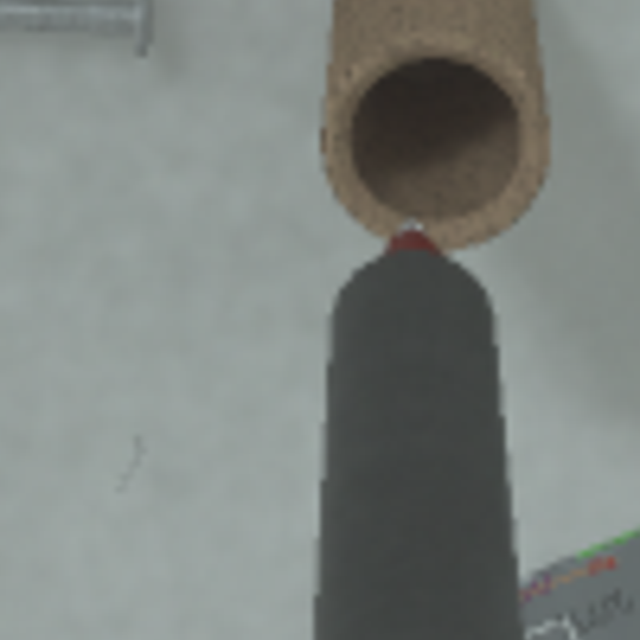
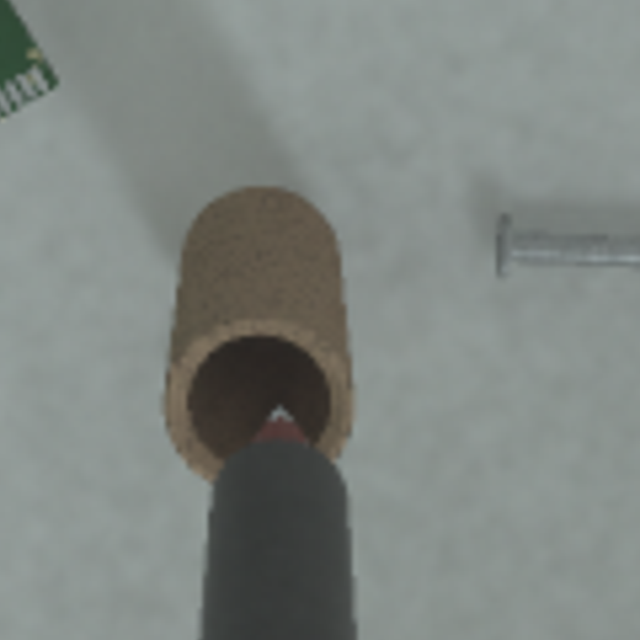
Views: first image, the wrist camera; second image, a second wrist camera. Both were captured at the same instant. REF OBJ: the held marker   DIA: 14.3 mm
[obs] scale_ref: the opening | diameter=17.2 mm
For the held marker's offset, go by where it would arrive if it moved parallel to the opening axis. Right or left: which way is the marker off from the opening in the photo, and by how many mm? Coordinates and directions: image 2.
Right, 2 mm
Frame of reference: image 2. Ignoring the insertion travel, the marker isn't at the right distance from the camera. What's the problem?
It's too close to the camera.
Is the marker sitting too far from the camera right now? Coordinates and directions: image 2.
No
